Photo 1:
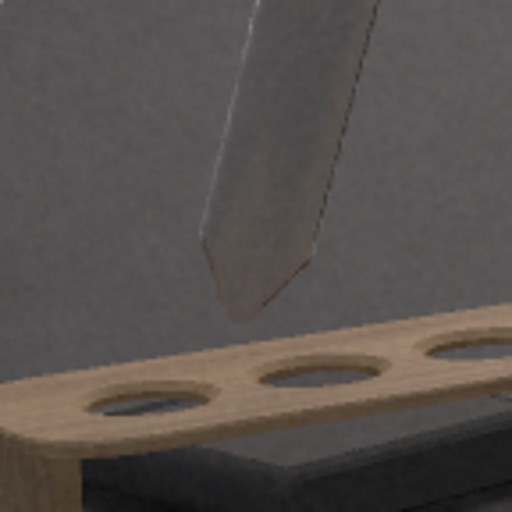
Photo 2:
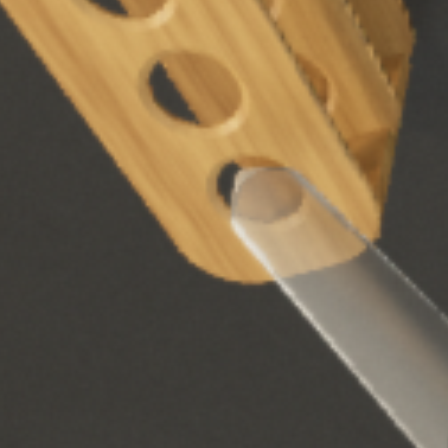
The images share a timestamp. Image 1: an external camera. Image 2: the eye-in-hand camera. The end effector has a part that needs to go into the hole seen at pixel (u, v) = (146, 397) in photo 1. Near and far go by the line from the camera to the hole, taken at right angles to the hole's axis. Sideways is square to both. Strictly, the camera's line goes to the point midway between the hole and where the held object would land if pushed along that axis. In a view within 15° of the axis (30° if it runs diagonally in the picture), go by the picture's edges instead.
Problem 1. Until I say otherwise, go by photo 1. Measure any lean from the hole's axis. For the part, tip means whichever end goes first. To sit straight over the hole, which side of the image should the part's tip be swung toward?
Right
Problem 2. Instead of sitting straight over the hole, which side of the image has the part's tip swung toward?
Left
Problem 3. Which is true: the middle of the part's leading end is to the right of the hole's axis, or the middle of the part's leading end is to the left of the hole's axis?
Right
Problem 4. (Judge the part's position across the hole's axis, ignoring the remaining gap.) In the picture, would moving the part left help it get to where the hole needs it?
Yes
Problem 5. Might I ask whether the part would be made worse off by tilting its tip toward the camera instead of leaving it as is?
No
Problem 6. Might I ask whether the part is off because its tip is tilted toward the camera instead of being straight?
No
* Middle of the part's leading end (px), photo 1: (239, 314)
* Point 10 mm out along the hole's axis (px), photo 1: (142, 303)
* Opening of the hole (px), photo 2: (258, 194)
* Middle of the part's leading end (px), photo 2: (246, 178)
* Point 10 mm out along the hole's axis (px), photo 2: (246, 237)
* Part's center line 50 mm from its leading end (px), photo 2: (393, 337)
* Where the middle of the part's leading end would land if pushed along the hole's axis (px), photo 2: (256, 142)
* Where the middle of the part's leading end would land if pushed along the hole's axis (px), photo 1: (242, 392)
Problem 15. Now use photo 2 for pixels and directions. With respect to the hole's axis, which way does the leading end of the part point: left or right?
Left
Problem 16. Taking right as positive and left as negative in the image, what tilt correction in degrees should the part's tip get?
25°
